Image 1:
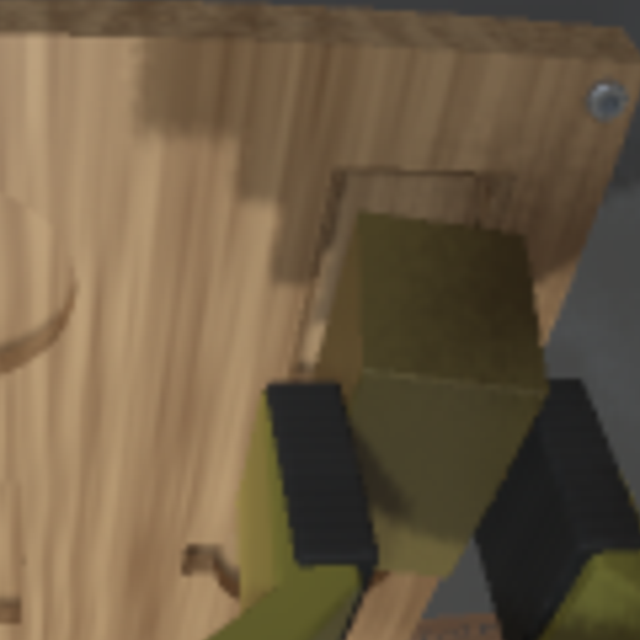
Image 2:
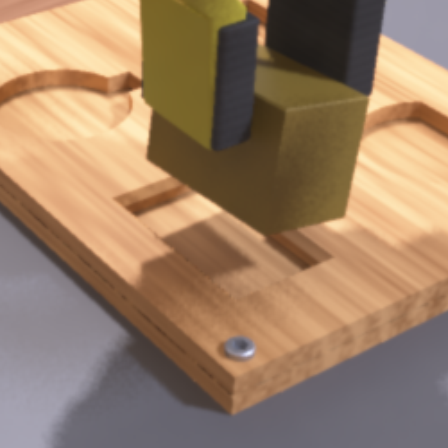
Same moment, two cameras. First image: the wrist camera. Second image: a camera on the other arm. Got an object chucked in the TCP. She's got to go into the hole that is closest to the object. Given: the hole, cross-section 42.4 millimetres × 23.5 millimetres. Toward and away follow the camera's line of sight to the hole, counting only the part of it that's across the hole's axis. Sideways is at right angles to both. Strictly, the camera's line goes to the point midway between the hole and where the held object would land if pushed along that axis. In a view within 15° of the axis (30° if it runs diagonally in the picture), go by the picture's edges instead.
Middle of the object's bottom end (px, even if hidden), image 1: (405, 327)
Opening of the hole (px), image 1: (394, 295)
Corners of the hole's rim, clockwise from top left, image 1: (345, 179), (502, 184), (432, 391), (295, 392)
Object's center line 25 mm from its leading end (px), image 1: (411, 473)
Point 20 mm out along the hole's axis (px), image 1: (424, 393)
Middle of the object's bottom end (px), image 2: (242, 189)
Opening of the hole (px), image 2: (219, 226)
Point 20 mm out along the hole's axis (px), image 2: (224, 149)
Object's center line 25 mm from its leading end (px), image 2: (260, 78)
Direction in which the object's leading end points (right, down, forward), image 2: [-0.11, 0.86, 0.50]
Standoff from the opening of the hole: 12 mm
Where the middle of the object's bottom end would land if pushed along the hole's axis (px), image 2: (238, 233)
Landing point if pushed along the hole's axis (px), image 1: (388, 272)

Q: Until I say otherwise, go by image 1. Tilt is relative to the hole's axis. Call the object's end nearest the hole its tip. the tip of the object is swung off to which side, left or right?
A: right

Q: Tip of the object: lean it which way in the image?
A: Left

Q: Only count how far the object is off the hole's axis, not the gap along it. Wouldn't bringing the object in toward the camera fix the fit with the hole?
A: No

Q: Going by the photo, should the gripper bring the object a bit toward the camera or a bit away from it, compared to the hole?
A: A bit away from the camera, 5 mm.

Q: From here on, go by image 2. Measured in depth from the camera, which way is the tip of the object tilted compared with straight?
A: Toward the camera

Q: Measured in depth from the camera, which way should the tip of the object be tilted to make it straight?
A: Away from the camera
